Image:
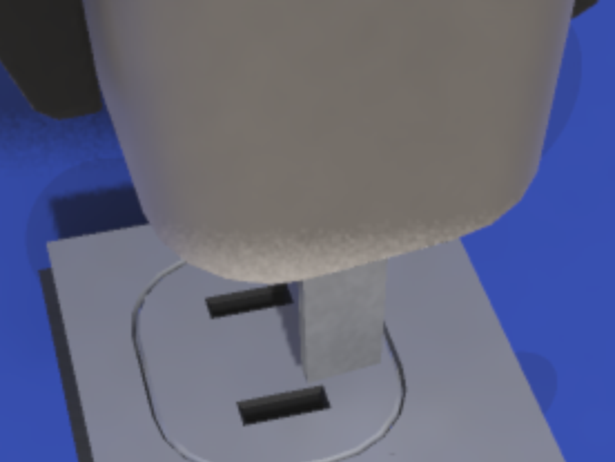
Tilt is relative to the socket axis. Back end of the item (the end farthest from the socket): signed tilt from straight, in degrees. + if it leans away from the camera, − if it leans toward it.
-6°
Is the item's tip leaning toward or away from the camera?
It's leaning away from the camera.
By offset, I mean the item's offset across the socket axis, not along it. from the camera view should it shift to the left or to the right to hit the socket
to the left
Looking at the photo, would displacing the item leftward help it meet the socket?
Yes
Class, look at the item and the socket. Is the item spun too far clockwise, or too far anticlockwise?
anticlockwise
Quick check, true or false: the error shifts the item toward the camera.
False
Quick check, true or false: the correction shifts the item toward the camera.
True
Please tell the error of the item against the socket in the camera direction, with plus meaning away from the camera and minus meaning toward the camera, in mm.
+1.3 mm
